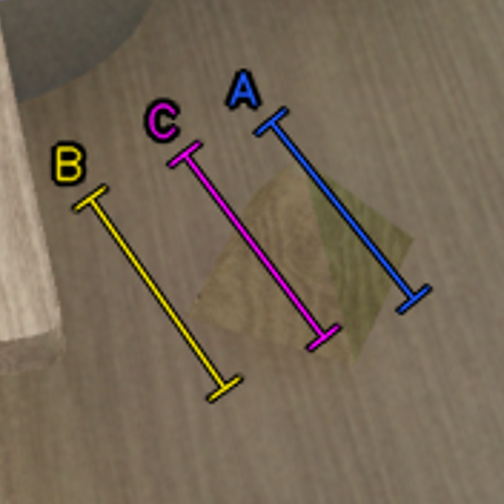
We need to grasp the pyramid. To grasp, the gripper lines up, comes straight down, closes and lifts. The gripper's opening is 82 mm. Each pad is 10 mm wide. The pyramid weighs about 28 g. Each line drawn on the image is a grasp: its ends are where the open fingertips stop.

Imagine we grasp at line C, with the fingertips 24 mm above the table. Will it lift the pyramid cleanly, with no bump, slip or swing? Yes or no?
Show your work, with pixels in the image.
Open fingertips: [184, 154] and [323, 337]
Way in: clear.
The fingers overlap it by 10 mm from their tips.
They meet a corner or a slope.
That's too steep for friction to hold.
Answer: No
